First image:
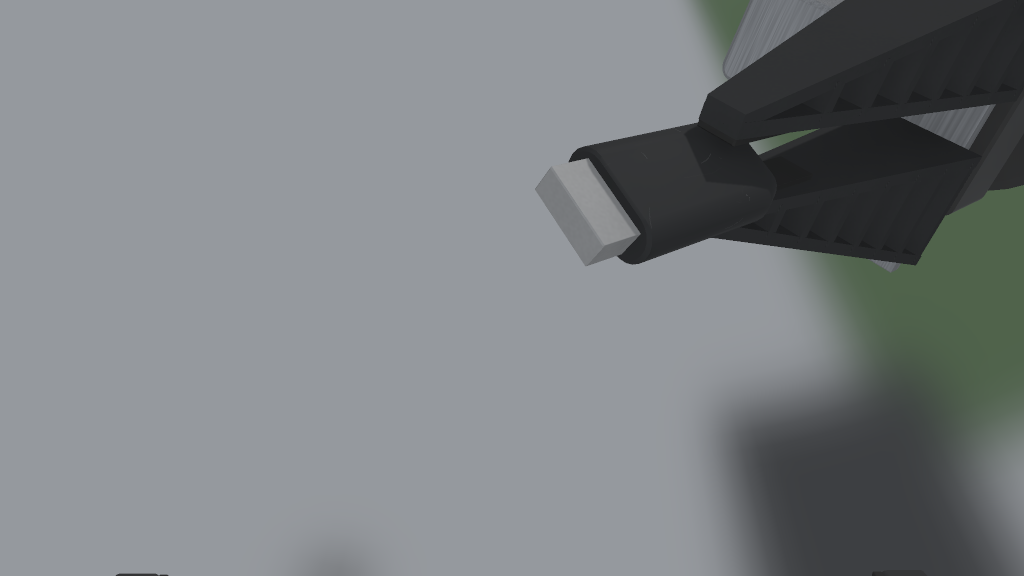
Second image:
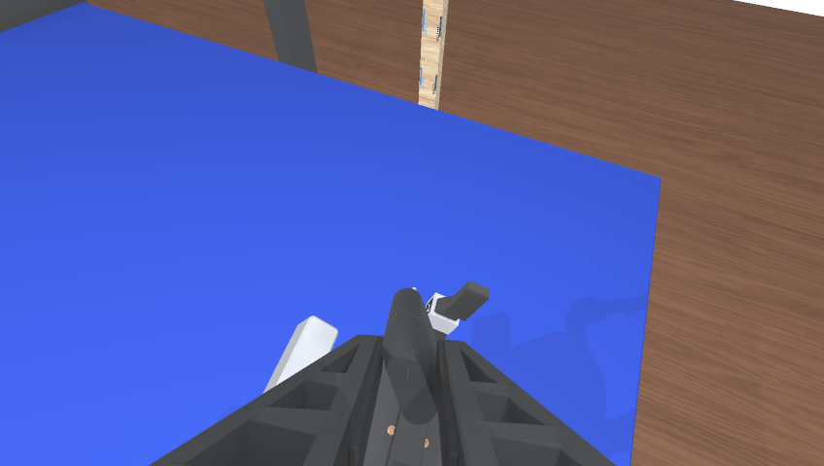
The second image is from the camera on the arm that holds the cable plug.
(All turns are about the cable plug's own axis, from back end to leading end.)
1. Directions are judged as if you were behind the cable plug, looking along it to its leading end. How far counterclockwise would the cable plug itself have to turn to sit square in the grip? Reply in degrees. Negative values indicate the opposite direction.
-22.7
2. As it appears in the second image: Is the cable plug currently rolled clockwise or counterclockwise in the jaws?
counterclockwise
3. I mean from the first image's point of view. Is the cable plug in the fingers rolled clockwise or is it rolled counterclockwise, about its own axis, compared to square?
clockwise
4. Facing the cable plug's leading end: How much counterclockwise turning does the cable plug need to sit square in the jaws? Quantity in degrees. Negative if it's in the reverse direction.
22.7
